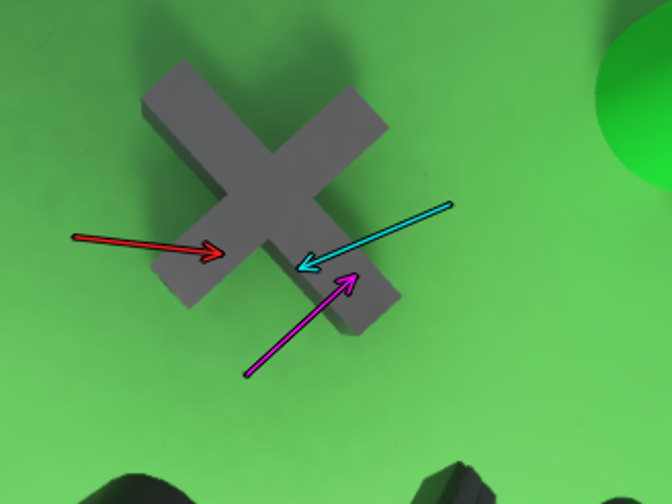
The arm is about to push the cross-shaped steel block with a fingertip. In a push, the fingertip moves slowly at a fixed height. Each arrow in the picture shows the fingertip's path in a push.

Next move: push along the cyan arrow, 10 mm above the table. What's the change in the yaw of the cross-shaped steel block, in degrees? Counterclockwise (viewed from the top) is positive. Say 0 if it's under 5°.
-39
